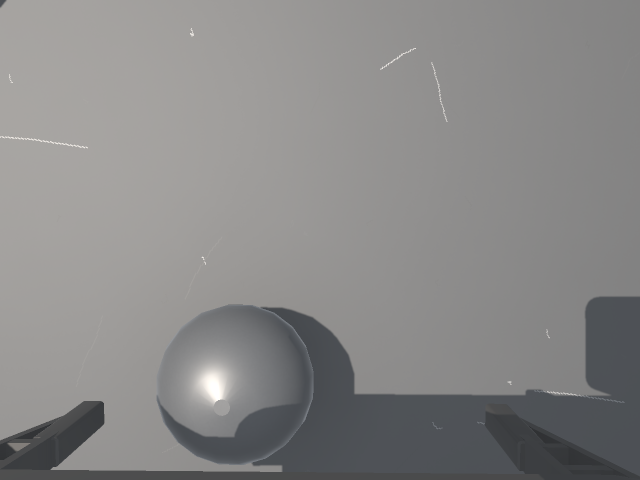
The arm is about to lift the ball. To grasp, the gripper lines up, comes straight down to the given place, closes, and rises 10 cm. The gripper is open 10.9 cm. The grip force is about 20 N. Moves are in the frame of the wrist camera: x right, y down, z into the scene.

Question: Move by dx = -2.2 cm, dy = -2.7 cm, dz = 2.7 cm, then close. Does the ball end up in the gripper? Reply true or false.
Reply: false

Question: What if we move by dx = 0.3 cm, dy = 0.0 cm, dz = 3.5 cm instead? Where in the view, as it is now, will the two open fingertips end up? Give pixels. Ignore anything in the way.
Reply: (151, 382) and (462, 383)

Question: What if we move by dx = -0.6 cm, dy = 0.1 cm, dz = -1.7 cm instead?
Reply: (56, 436) and (480, 440)
